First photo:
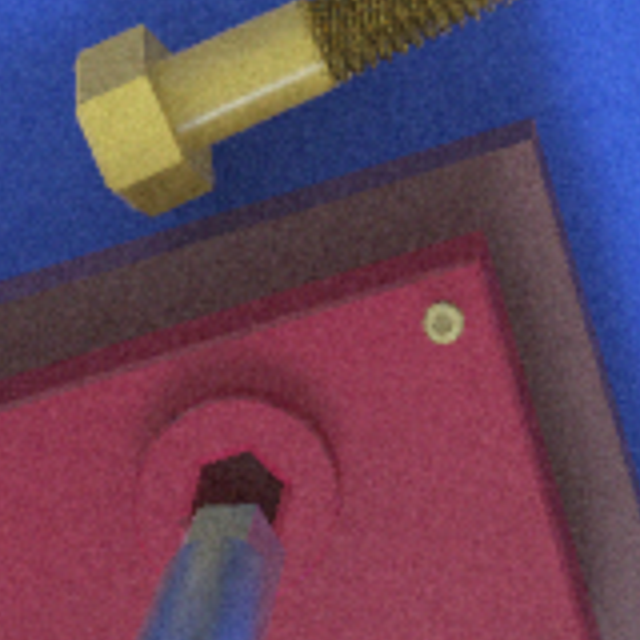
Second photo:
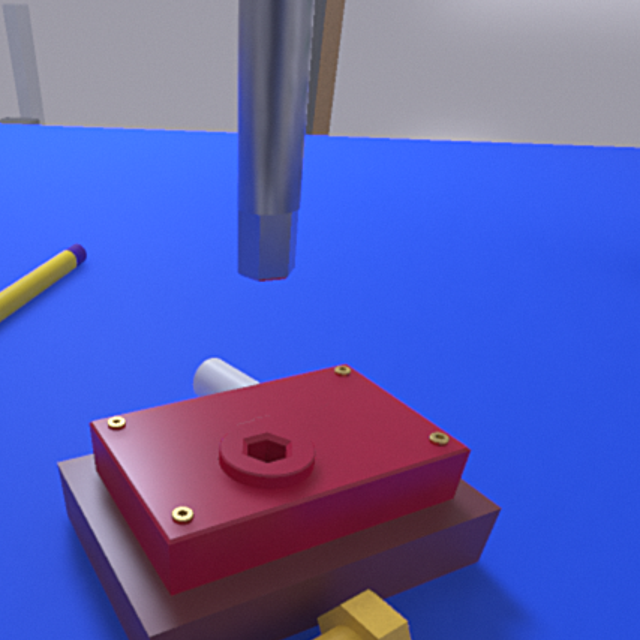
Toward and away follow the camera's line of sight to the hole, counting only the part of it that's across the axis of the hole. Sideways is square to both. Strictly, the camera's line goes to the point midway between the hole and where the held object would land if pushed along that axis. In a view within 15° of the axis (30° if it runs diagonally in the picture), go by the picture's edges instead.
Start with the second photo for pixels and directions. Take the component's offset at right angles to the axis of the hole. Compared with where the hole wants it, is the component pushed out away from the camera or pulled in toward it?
Pulled in
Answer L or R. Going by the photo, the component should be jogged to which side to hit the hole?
R
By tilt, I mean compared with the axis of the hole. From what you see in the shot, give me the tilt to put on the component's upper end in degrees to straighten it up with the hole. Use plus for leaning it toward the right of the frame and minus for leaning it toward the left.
2°
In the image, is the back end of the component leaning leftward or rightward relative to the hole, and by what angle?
Leftward, 2°
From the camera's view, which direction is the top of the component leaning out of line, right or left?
Left
